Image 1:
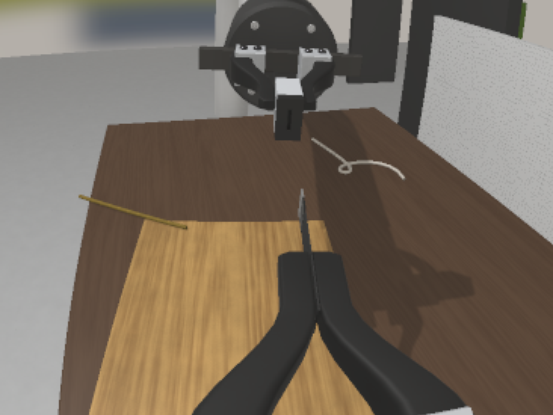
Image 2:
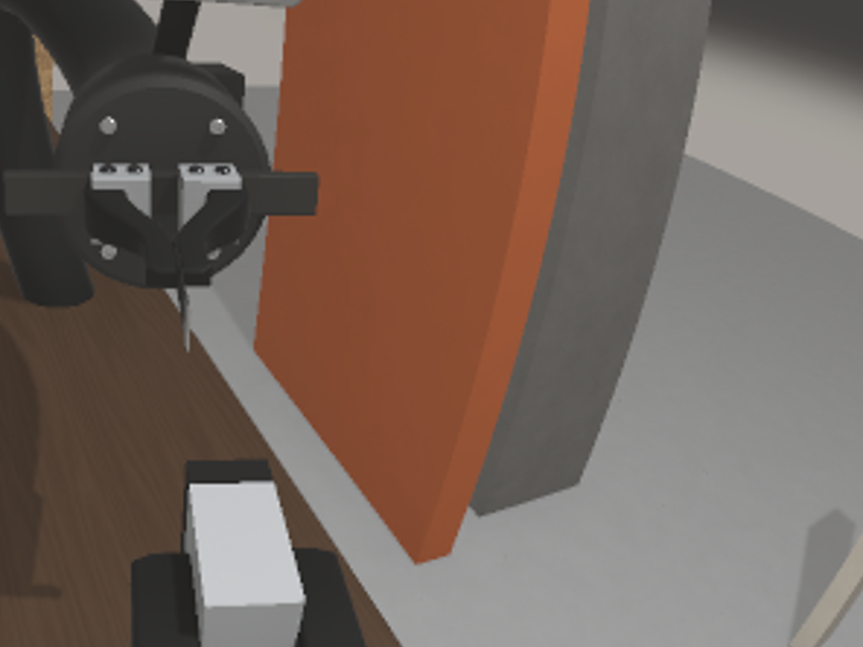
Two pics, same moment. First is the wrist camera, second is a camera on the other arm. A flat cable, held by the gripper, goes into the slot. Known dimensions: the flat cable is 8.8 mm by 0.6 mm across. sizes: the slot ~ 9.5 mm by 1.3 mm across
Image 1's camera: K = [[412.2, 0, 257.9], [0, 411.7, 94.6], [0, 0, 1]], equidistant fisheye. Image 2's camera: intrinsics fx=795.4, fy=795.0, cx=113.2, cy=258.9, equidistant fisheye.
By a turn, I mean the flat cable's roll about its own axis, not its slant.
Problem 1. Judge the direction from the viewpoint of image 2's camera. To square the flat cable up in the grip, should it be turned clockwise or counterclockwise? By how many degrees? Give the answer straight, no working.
0.0°
